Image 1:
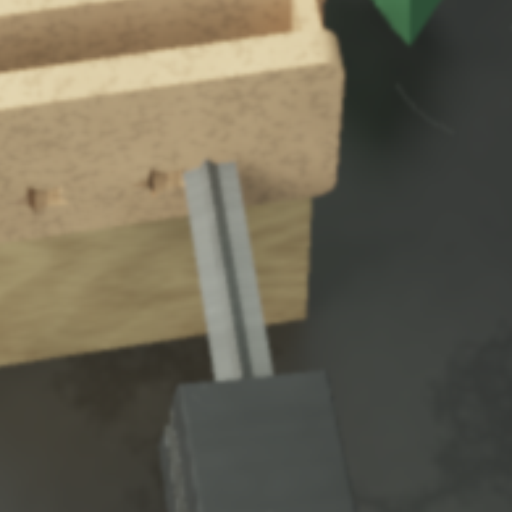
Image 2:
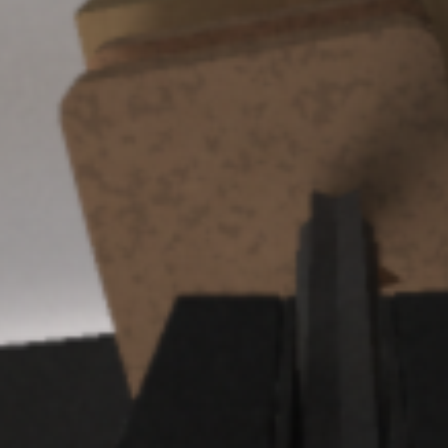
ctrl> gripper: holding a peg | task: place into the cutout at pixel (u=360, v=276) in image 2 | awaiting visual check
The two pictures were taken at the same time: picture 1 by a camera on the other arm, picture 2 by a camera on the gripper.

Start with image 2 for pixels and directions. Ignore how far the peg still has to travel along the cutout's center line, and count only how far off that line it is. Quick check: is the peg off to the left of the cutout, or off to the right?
It's off to the left.
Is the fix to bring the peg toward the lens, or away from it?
Away from the lens, 7.8 mm.
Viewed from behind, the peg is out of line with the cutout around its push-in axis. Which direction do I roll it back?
Counterclockwise
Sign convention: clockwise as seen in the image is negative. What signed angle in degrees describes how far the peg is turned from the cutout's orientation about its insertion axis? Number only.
-10
